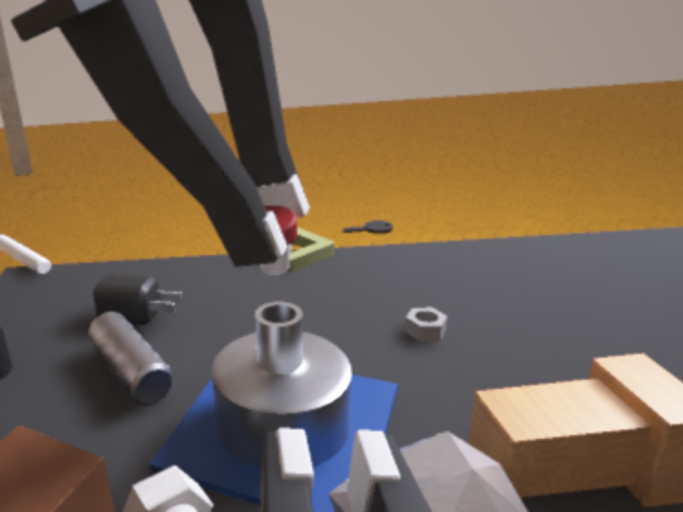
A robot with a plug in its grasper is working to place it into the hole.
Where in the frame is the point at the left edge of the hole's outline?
x=260, y=314
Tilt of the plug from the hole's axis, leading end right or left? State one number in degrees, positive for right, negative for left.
4
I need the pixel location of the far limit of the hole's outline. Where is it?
x=278, y=304
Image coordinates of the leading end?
x=275, y=267
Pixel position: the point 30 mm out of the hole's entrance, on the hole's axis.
x=276, y=248
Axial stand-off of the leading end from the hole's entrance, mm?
22 mm
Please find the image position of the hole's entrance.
x=278, y=313
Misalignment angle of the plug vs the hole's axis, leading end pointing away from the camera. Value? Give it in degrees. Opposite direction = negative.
11
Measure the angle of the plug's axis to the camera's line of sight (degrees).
53
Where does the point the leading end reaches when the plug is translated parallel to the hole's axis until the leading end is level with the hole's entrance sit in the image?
x=276, y=313
